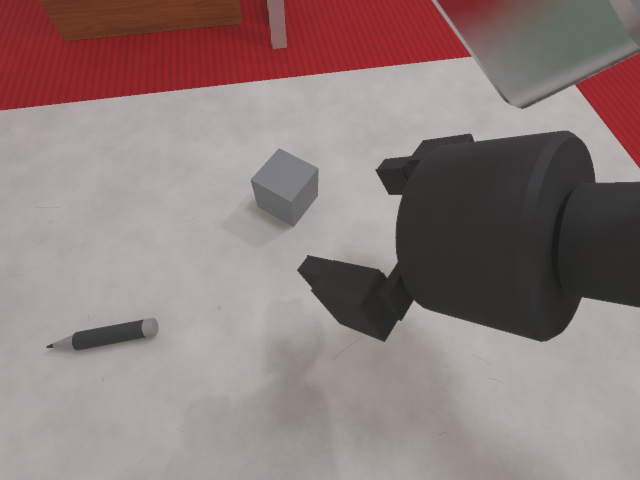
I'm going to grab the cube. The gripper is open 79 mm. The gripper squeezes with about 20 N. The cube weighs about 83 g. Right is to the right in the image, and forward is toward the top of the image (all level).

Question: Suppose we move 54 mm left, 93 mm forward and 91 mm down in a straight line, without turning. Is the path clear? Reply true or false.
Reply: true
